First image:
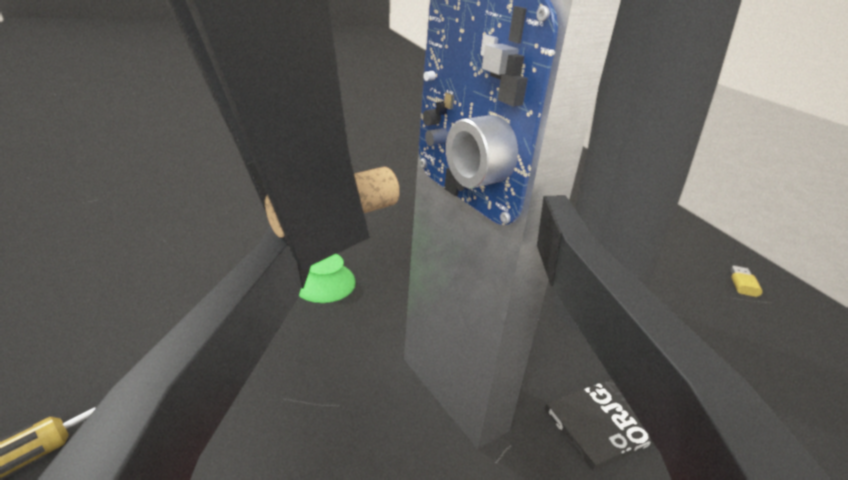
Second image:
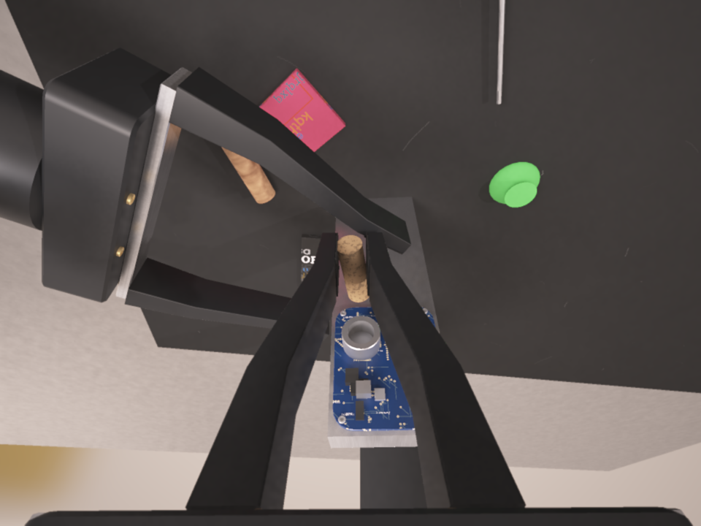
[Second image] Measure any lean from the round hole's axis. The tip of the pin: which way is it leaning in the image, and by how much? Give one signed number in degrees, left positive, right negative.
-6°

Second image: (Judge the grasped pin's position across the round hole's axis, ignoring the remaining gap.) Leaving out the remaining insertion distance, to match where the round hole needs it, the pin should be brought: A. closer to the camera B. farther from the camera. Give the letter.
A

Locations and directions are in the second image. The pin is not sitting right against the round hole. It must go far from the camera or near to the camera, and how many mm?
Near to the camera, by 5.9 mm.

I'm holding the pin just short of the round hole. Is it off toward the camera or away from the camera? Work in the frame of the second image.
It's off away from the camera.
